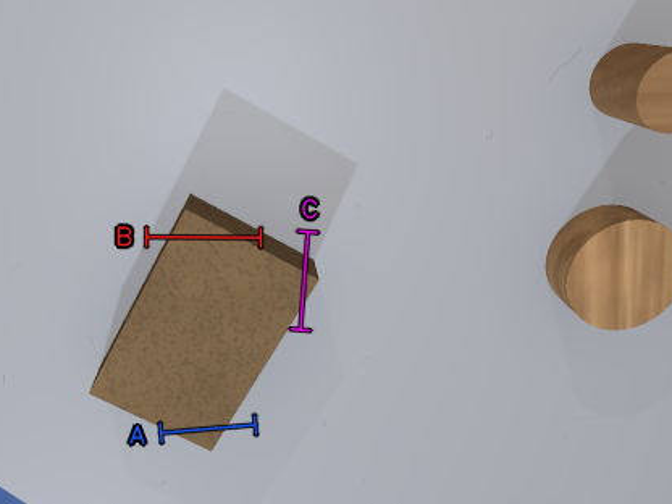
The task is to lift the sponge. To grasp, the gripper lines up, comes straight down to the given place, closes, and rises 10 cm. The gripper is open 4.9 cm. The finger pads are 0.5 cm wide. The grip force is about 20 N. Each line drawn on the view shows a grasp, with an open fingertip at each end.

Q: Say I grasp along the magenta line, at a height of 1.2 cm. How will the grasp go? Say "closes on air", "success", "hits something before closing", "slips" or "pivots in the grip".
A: slips
